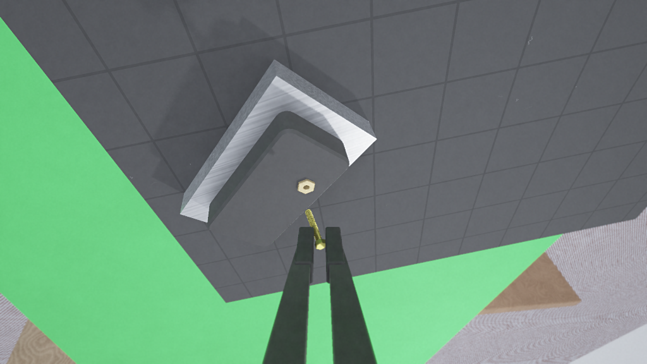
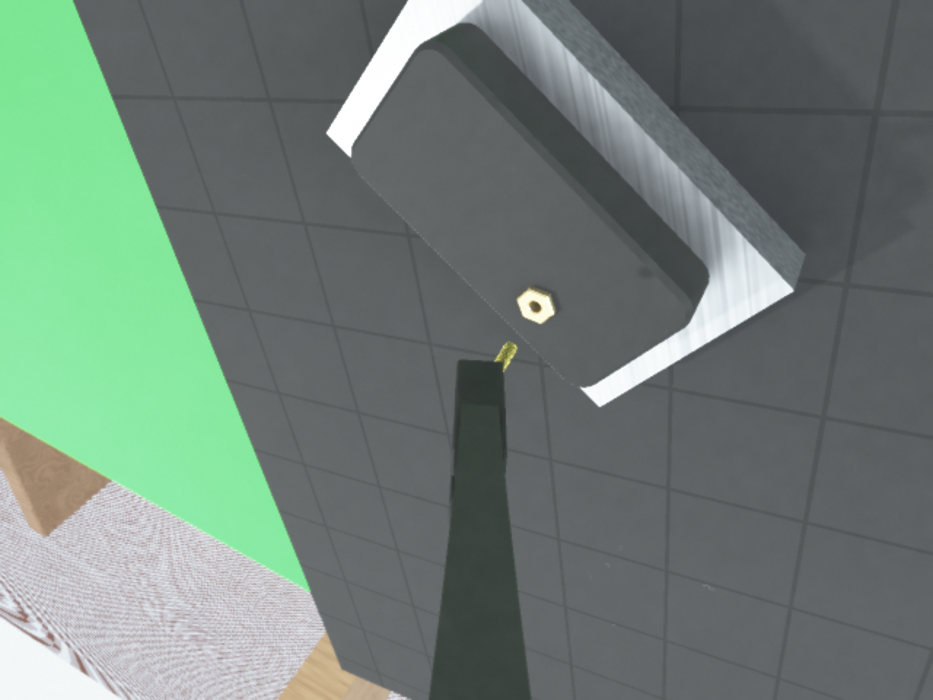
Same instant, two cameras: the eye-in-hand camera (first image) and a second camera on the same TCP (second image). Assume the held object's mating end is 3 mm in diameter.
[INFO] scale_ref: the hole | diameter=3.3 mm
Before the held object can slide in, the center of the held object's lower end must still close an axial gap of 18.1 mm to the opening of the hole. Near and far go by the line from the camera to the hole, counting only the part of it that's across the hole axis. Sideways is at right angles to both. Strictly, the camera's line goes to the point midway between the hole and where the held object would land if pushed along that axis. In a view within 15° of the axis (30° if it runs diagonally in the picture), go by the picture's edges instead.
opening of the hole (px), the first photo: (306, 187)
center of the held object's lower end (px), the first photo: (307, 211)
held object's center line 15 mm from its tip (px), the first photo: (317, 234)
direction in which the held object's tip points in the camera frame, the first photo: [-0.31, -0.67, 0.67]
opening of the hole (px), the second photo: (534, 307)
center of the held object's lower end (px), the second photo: (511, 346)
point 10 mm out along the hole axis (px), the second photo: (517, 329)
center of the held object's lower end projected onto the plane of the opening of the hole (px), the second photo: (542, 304)
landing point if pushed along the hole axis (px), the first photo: (303, 185)

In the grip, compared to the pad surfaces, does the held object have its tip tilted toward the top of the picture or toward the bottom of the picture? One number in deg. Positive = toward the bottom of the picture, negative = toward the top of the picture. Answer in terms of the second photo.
-18

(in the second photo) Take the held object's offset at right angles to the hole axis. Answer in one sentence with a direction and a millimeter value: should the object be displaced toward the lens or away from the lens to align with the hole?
It should be displaced 2.2 mm away from the lens.

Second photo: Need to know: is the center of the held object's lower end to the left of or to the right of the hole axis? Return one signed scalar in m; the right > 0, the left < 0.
+0.0012

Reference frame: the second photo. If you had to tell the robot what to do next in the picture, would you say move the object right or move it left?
I'd say move it left.

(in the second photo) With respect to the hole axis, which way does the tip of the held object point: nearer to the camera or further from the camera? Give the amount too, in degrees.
8° nearer

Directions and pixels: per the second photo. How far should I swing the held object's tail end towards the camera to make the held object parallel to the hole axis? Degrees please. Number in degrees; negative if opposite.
+8

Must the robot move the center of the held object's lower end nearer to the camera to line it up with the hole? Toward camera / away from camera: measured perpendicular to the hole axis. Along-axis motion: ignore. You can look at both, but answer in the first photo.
no

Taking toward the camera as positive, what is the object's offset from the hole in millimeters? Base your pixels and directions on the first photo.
2.2 mm
